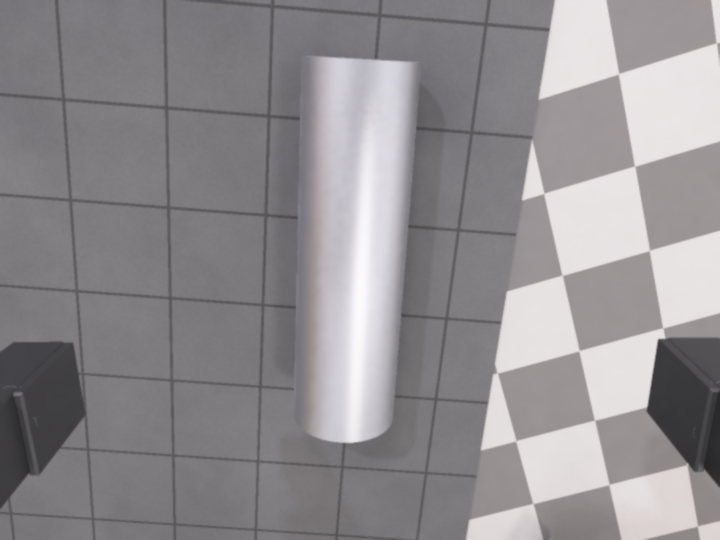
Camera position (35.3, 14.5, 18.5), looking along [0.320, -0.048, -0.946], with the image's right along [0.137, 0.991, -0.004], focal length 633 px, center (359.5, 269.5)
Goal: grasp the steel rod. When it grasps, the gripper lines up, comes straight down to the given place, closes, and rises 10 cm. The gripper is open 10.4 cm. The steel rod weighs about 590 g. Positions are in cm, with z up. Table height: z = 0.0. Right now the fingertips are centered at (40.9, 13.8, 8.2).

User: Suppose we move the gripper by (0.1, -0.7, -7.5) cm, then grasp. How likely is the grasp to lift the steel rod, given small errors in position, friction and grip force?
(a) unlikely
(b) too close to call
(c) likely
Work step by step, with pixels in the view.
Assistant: Open fingertips: (164, 262) and (516, 260)
Their height above the table: 0.7 cm
Way in: clear.
The fingers overlap it by 2.3 cm from their tips.
Width at the pads: 3.0 cm
Once gripped, the pads press on it head-on.
Weight: about 590 g
Center of mass: (351, 253), 0.5 cm horizontally from the middle of where it's gripped
The pads can hold that.
Answer: c
